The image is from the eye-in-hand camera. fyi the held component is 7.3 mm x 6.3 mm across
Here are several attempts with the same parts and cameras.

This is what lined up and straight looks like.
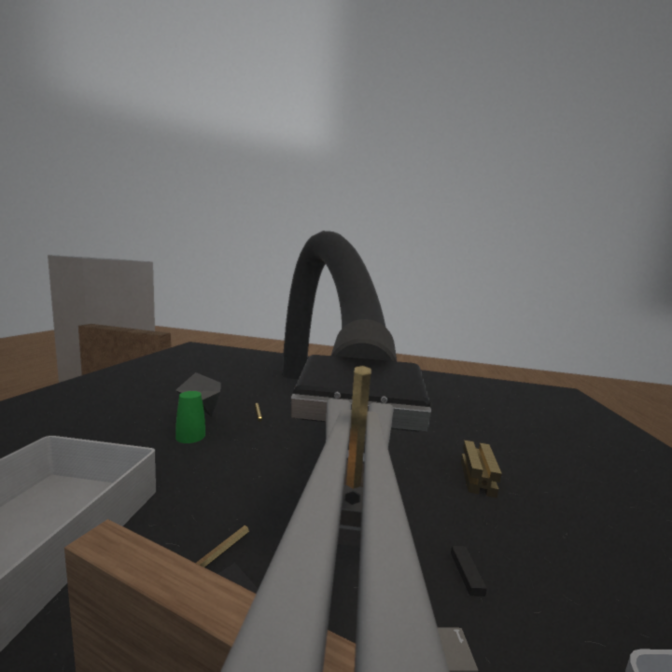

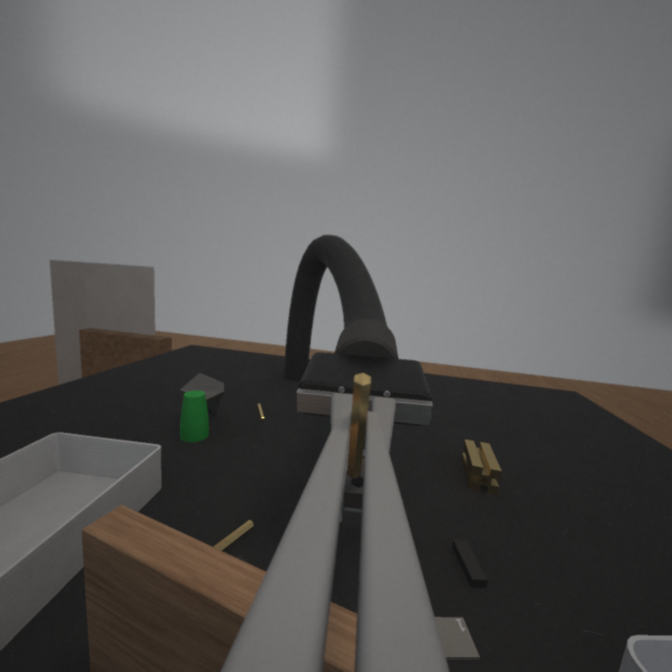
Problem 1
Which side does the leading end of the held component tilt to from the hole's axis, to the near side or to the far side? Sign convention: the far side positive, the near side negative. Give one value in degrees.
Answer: 12
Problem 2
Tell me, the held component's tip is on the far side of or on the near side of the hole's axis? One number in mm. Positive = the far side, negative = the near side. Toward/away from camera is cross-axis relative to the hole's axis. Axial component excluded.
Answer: -1.8
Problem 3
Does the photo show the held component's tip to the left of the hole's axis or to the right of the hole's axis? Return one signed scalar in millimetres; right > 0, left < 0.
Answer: -2.6
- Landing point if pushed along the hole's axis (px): (352, 483)
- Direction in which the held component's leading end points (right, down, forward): [-0.03, 0.84, 0.54]

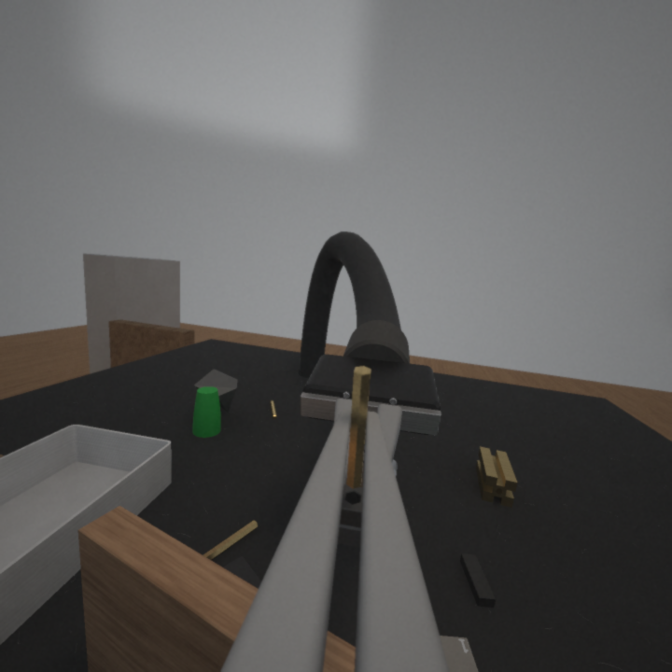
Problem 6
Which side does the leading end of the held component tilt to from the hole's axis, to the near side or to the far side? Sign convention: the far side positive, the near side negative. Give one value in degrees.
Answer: 0
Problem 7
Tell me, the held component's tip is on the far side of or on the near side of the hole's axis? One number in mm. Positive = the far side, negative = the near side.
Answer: 0.1
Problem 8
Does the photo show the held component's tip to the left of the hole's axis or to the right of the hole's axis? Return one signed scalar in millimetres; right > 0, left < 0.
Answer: -0.1
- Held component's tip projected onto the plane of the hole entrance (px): (352, 497)
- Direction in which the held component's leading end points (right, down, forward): [-0.04, 0.93, 0.36]

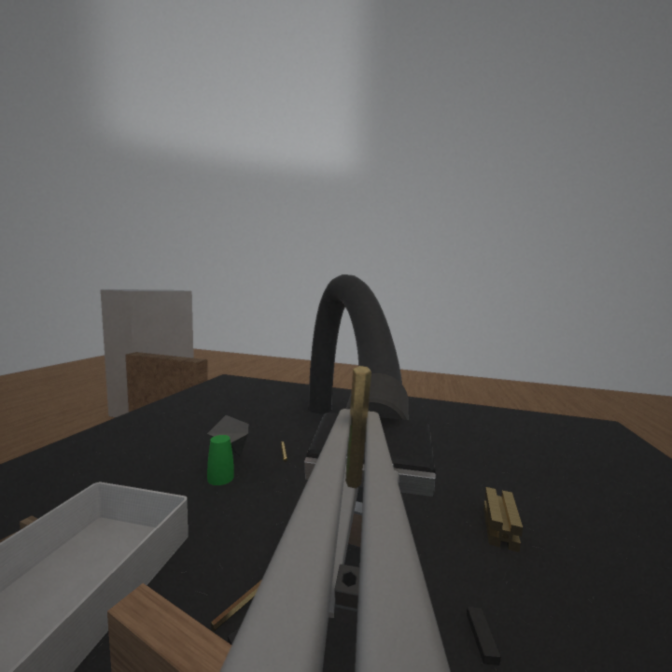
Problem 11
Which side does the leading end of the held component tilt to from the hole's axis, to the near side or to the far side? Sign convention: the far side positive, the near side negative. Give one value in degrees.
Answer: 3
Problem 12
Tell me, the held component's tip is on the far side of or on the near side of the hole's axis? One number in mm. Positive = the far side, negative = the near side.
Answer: -0.2
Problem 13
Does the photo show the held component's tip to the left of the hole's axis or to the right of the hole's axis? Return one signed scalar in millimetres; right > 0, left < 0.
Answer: 1.7
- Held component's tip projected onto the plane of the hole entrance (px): (352, 579)
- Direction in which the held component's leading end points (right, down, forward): [-0.04, 0.93, 0.36]

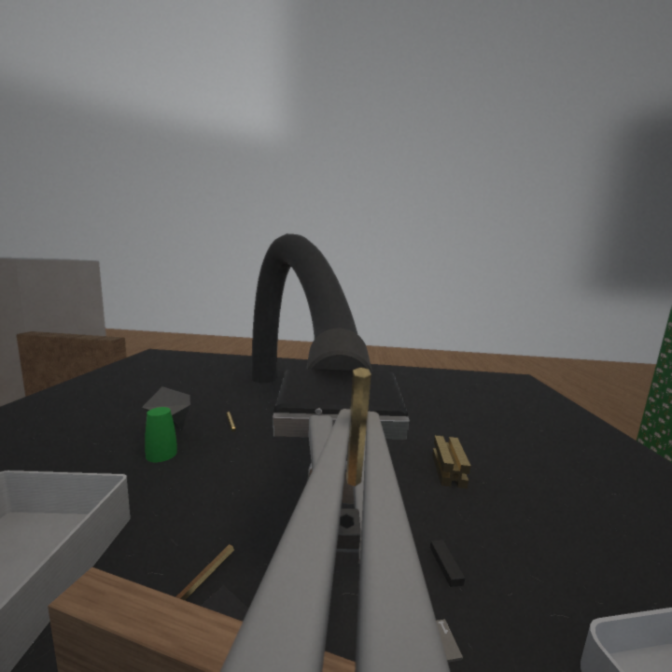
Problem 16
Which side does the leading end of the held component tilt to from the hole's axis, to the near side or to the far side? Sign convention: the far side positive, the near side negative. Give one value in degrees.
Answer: 2
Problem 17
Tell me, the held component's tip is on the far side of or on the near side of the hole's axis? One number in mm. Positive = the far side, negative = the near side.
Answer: 1.9
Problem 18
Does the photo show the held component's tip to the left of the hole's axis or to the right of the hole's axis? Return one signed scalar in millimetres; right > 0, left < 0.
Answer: 1.9
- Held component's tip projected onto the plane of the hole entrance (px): (350, 517)
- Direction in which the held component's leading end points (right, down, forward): [-0.03, 0.91, 0.41]

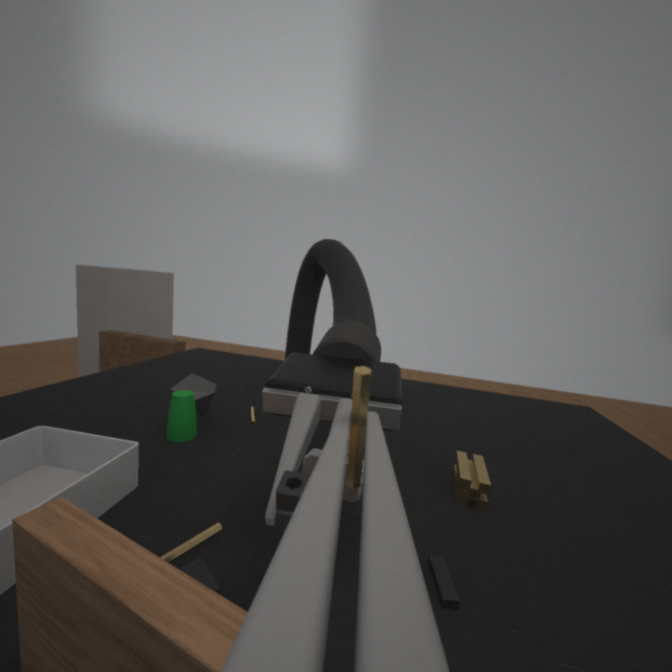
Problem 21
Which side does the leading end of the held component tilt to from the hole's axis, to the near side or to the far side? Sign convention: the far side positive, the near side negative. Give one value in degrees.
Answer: 2
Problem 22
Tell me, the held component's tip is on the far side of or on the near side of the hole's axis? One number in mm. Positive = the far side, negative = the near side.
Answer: -0.3
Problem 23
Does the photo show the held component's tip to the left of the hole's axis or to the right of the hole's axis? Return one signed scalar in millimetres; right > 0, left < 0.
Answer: 26.8
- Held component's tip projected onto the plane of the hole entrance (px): (353, 485)
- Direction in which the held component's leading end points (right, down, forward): [-0.04, 0.93, 0.36]
